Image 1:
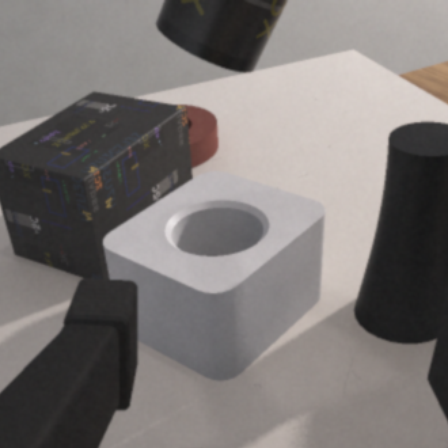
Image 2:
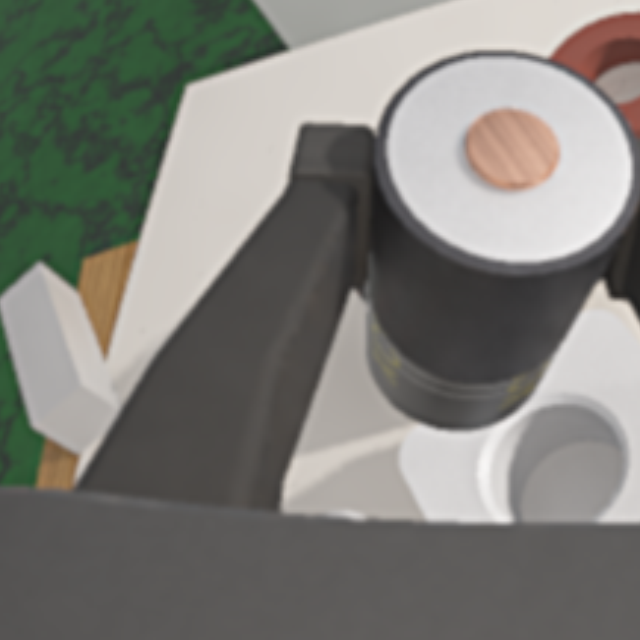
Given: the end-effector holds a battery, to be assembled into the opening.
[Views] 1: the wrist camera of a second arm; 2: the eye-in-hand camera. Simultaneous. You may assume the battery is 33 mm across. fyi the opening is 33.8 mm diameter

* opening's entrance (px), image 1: [216, 226]
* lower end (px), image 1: [205, 46]
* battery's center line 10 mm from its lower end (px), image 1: [219, 14]
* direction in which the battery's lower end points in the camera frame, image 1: [-0.38, 0.73, 0.56]
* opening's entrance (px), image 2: [552, 464]
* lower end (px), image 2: [456, 345]
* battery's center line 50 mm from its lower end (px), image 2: [498, 199]
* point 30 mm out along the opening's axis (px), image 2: [514, 417]
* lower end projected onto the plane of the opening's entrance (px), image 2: [552, 464]
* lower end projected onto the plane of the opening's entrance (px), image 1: [216, 226]
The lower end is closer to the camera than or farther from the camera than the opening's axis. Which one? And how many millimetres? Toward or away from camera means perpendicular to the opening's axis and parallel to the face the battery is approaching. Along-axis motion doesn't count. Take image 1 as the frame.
0.0 mm
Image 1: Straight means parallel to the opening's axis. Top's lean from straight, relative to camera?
3° away from the camera.
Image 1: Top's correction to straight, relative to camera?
3° toward the camera.
